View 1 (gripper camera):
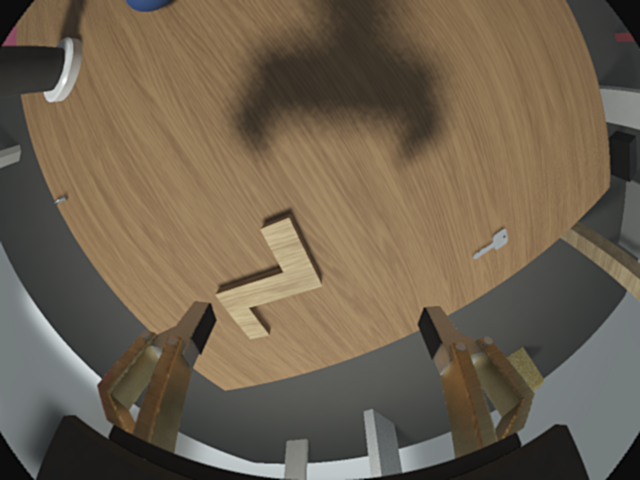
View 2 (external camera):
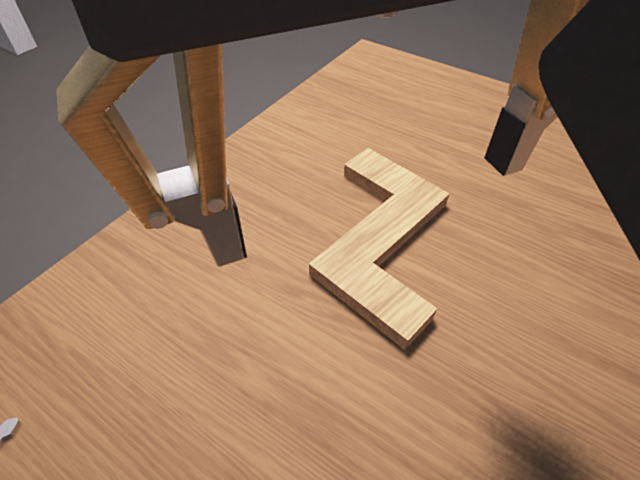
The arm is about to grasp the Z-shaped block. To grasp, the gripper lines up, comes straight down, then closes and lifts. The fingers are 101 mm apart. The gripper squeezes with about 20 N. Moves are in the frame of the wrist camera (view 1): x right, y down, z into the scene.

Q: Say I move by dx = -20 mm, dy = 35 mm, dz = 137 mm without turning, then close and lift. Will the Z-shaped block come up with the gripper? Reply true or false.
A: false

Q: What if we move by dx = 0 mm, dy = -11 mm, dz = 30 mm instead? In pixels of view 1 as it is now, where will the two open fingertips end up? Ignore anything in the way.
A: (234, 279) and (401, 282)

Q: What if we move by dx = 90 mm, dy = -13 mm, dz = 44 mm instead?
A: (378, 274) and (495, 271)

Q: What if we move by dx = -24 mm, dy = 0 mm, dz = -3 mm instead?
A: (173, 308) and (375, 321)

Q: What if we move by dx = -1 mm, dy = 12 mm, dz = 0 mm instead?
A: (214, 333) and (415, 337)
